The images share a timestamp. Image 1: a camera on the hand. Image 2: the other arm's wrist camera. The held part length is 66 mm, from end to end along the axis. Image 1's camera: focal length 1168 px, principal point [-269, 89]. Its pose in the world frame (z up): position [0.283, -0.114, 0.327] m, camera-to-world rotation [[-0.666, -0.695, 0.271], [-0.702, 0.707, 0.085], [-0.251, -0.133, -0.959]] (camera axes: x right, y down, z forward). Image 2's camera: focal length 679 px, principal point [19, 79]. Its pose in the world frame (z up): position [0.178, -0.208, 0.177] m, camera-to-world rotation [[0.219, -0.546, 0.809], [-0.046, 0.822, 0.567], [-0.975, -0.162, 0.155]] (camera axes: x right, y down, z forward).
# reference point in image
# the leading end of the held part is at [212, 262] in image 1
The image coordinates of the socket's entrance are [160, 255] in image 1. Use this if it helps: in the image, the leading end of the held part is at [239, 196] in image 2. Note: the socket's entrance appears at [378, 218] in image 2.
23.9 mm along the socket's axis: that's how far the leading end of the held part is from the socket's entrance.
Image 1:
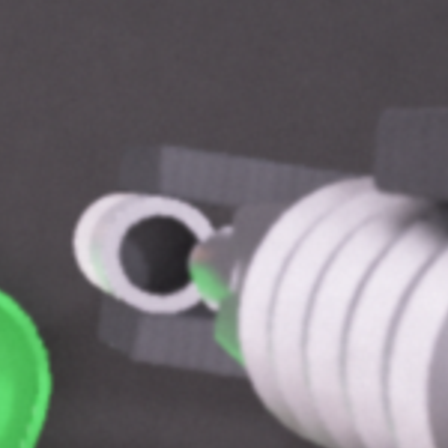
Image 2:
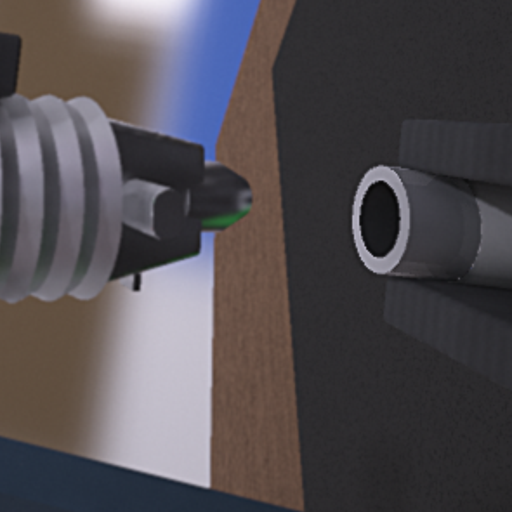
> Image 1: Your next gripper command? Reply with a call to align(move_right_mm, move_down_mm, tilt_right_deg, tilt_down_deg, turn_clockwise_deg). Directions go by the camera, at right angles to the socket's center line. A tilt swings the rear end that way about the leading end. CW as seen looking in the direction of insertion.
align(-1.1, 1.0, -17, -6, 0)
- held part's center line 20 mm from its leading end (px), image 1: [310, 295]
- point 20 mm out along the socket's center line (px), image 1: [196, 266]
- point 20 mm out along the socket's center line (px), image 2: [260, 205]
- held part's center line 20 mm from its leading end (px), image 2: [131, 195]
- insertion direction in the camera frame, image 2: [0.99, 0.11, -0.01]
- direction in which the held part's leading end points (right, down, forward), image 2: [0.95, 0.06, 0.30]
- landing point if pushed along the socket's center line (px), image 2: [382, 213]
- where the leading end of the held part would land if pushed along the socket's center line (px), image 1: [167, 249]

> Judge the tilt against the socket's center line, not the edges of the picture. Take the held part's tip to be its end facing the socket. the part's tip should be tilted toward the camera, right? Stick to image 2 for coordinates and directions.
yes
